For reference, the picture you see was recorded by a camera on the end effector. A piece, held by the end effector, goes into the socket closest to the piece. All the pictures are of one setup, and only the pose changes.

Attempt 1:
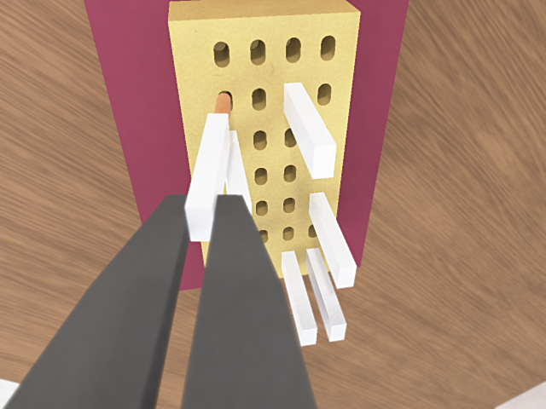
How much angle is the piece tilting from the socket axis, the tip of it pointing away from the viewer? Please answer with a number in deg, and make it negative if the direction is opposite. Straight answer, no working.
-0.8

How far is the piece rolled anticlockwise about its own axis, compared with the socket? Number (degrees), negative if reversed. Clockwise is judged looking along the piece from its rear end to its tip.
0.0
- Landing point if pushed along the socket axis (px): (223, 98)
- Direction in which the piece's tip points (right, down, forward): [0.00, -0.64, 0.76]

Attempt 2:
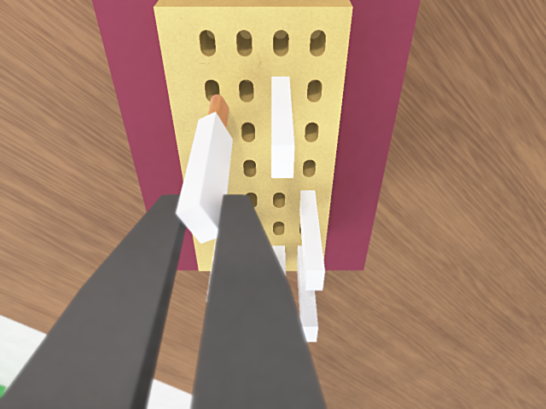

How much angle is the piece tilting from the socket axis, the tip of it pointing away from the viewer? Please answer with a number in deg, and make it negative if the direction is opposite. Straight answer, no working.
0.7

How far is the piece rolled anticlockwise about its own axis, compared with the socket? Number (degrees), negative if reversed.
25.4
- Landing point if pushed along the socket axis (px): (221, 96)
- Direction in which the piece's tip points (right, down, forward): [-0.02, -0.64, 0.77]

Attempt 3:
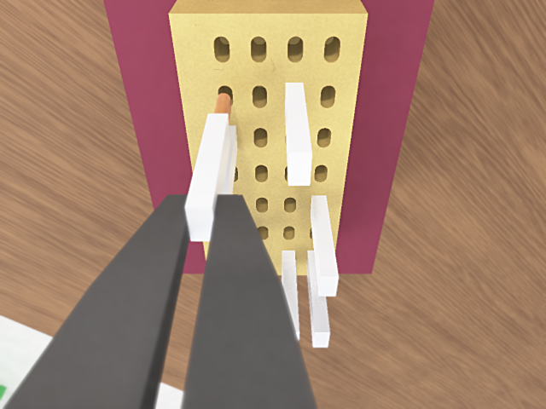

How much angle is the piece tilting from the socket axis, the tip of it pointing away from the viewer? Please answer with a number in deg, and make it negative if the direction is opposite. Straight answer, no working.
0.0

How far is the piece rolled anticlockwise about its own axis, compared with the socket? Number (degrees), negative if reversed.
0.0
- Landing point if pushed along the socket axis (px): (225, 97)
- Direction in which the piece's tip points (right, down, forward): [0.00, -0.64, 0.76]

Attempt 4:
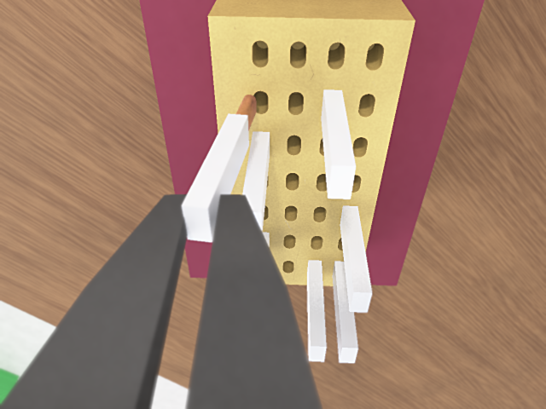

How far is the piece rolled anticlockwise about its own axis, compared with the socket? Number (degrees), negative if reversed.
0.4
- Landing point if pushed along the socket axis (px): (250, 104)
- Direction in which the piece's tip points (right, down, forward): [0.16, -0.63, 0.76]
